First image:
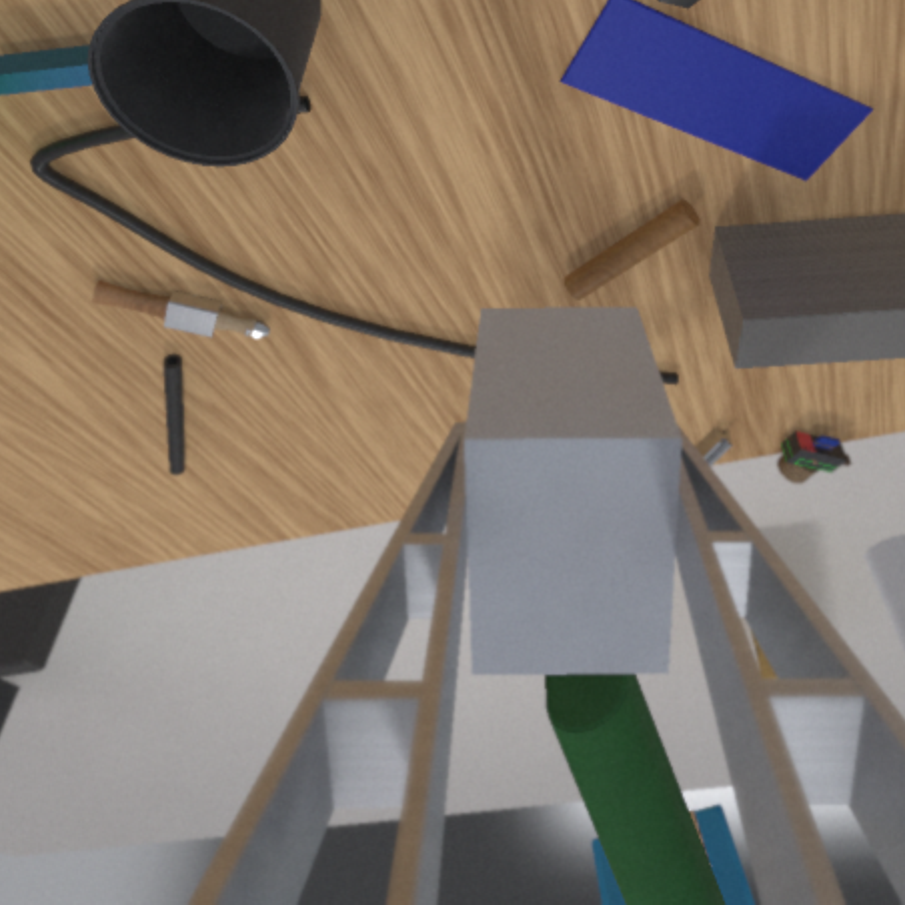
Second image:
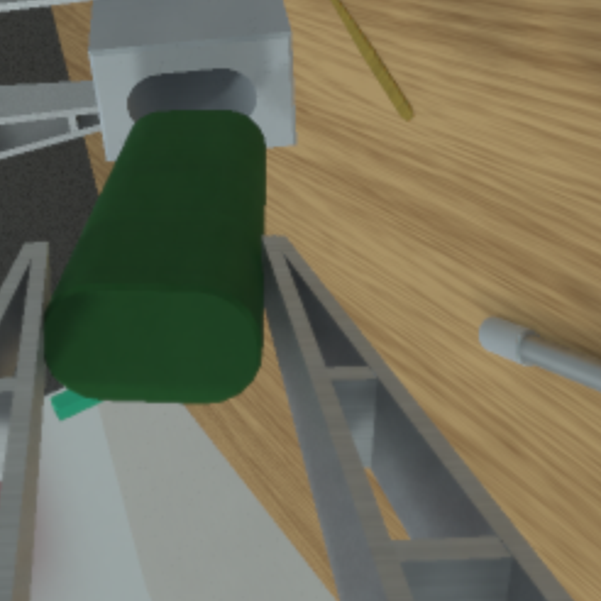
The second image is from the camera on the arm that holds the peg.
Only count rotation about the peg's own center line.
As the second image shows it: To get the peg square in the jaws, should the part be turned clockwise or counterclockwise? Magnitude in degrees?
clockwise, 3°

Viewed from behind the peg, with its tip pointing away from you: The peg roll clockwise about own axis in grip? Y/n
no

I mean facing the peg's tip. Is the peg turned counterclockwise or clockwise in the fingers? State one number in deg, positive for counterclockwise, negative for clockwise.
-3

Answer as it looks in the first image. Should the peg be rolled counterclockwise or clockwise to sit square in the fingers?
counterclockwise
